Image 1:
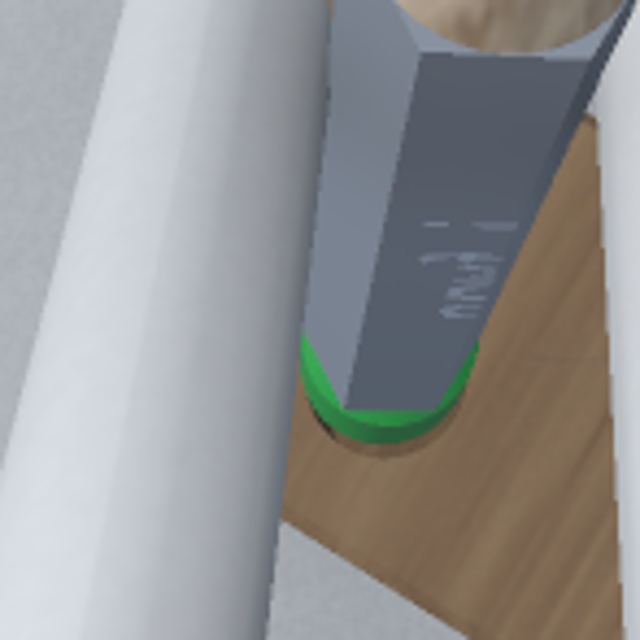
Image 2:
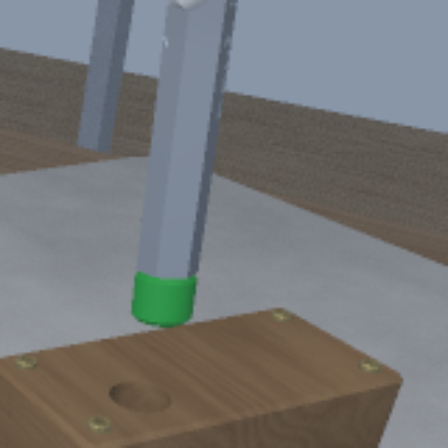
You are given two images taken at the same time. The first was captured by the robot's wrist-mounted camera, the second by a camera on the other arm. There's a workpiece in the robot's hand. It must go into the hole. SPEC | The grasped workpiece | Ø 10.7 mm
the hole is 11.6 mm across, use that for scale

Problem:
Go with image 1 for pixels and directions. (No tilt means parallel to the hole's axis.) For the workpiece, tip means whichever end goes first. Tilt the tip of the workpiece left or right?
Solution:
Right

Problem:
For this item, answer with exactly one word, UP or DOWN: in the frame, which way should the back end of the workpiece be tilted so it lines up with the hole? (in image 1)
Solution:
DOWN

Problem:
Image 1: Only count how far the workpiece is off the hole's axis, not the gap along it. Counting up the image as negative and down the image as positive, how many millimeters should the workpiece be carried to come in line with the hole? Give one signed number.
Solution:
-0.6 mm
